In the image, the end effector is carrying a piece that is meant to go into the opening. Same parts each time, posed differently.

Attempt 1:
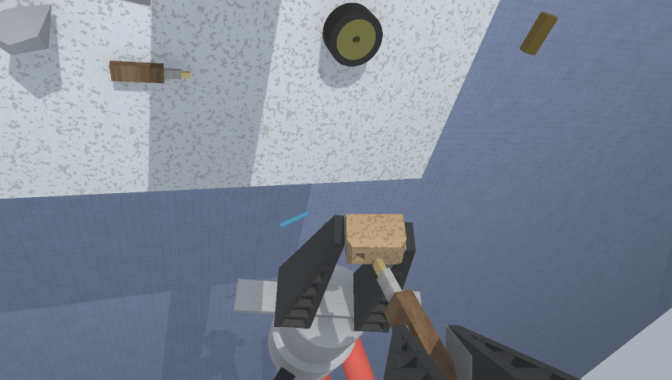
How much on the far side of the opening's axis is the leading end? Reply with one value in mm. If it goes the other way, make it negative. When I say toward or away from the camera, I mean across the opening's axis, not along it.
3

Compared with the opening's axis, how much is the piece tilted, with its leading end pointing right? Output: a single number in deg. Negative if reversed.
-21

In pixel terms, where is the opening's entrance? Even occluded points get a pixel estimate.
(360, 257)

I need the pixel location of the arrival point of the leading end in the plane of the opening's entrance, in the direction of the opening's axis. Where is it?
(376, 259)

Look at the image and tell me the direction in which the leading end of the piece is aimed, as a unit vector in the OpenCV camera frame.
[-0.35, -0.67, 0.65]

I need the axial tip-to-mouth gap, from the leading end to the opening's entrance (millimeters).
1

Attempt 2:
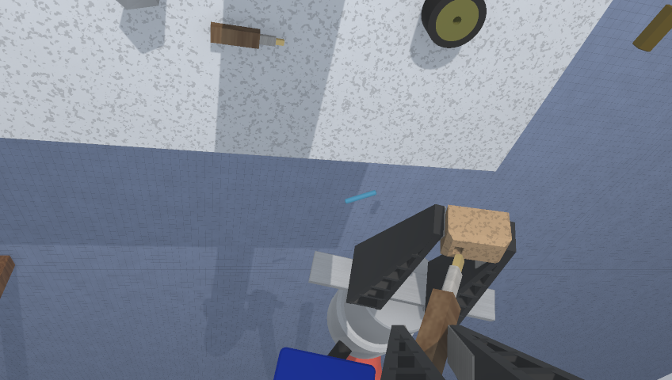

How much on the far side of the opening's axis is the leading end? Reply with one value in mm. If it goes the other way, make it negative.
2

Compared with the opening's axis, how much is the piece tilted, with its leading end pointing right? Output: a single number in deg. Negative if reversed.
15

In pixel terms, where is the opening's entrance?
(457, 250)

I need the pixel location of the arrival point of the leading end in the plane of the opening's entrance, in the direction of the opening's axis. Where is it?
(460, 253)

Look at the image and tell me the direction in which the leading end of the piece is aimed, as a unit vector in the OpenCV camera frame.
[0.41, -0.75, 0.52]

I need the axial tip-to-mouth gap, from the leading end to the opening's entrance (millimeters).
1

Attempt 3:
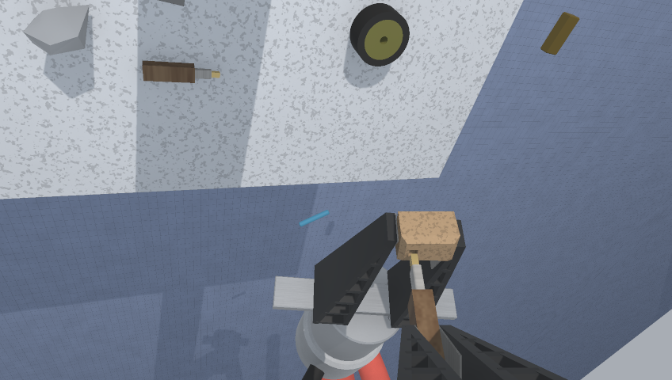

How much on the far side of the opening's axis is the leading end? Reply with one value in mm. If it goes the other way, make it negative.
0

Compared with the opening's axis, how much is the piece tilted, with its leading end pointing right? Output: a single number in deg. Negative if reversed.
0

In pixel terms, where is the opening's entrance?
(412, 253)

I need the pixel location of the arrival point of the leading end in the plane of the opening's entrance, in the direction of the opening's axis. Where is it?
(412, 253)

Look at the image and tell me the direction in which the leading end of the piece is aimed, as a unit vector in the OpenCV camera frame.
[0.00, -0.72, 0.69]

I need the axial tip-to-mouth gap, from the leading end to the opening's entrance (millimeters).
1

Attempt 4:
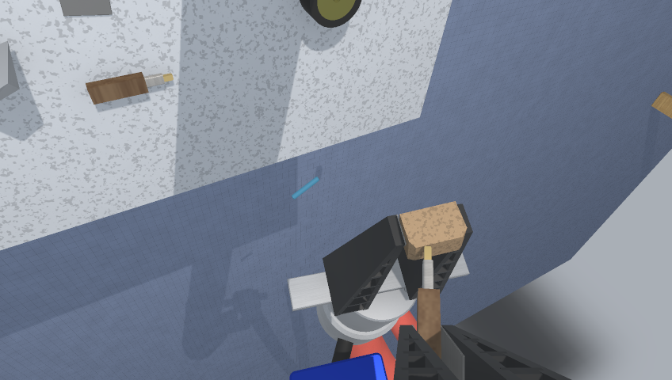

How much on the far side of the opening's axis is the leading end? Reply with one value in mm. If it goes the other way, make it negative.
-5

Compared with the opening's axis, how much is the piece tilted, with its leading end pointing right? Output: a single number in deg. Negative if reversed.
18

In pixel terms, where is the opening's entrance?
(423, 253)

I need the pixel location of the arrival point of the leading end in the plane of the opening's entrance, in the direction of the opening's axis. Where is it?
(427, 246)

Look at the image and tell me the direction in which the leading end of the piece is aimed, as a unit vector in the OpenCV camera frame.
[0.11, -0.84, 0.53]

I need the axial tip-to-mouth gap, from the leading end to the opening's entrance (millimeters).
1
